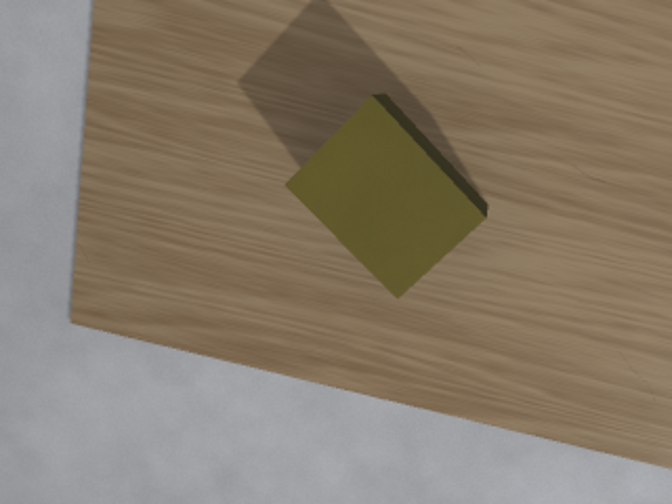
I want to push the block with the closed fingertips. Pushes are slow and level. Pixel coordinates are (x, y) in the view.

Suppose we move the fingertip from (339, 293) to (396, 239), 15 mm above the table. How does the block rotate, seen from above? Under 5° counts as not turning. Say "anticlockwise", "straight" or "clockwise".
anticlockwise
